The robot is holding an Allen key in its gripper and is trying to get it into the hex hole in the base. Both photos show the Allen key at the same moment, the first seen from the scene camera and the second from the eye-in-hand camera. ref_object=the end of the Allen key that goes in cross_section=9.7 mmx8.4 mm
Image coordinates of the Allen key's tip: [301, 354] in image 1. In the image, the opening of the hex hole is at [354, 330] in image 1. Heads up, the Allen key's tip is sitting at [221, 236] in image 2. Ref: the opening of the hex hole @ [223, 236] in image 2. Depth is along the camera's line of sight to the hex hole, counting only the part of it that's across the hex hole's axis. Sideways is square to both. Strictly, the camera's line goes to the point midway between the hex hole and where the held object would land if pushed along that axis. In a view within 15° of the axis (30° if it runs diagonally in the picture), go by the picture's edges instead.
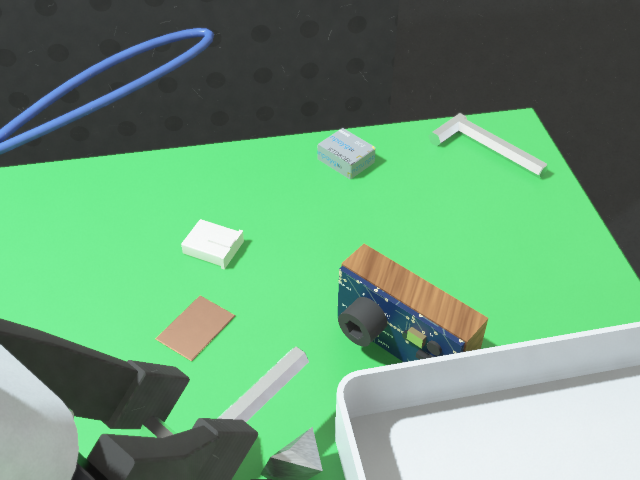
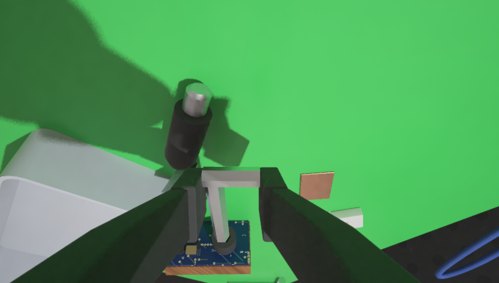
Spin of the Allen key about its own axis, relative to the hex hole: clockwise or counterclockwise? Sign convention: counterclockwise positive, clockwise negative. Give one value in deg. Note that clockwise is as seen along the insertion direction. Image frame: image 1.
-1
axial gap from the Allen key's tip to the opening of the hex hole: 34.2 mm
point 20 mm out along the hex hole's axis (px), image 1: [325, 357]
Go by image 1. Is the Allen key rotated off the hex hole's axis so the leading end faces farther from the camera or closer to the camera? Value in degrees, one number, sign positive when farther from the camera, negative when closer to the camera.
0
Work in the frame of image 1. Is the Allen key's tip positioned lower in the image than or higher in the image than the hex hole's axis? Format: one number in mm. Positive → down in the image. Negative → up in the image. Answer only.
-8.0
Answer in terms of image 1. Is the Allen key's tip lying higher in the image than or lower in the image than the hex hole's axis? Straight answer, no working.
higher
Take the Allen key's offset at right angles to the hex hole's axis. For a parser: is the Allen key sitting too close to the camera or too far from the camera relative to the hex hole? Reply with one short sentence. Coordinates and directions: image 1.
It is too close to the camera.
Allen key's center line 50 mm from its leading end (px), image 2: [215, 192]
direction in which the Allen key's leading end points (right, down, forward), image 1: [0.64, -0.54, 0.54]
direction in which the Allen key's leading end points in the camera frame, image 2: [0.01, 0.69, 0.73]
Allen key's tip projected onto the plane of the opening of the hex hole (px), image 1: [353, 305]
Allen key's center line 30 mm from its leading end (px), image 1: [250, 402]
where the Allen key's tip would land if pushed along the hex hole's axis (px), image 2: [224, 257]
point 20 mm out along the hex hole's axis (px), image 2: [222, 223]
